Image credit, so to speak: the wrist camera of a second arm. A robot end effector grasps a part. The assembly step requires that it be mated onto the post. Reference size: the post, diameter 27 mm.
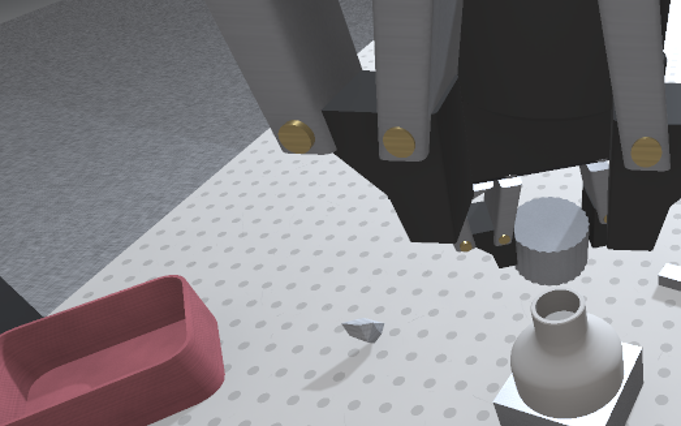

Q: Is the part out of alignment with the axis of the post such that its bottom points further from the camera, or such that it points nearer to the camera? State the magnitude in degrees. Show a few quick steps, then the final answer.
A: If it were straight, the part would be seen about 52° from end-on
It's seen about 43° from end-on
Its top leans 52 - 43 = 9° nearer to the camera, so its bottom points further from the camera
=> 9° further
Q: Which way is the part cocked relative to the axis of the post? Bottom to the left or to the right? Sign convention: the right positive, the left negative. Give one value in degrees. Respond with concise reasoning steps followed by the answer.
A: Bottom at [550, 257]
20 mm back along its center line: [549, 225]
If it were straight, that would be at [543, 220]
The difference has a component of 4.8 px to the right
At about 2.34 px/mm, that's 4.8 / 2.34 = 2.1 mm
Its top leans asin(2.1 / 20) = 6° that way, so its bottom points to the left
=> -6
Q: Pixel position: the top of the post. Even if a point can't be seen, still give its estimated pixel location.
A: [557, 304]
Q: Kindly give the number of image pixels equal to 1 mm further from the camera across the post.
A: 1.4
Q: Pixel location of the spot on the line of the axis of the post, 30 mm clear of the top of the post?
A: [549, 256]
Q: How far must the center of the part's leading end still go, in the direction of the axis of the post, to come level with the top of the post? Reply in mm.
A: 29.5 mm
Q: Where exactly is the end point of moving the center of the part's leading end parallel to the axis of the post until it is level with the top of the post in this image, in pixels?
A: [558, 304]
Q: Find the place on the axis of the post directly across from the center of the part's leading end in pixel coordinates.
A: [549, 257]
